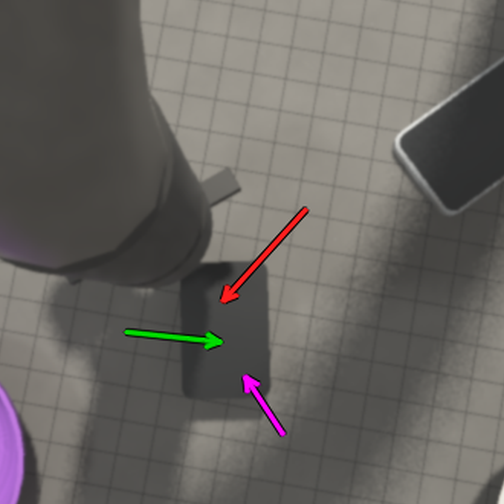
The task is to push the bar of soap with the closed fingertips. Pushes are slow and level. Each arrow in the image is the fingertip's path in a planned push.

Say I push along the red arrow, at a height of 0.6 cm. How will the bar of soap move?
It slides, and turns counterclockwise by about 20° (seen from above).
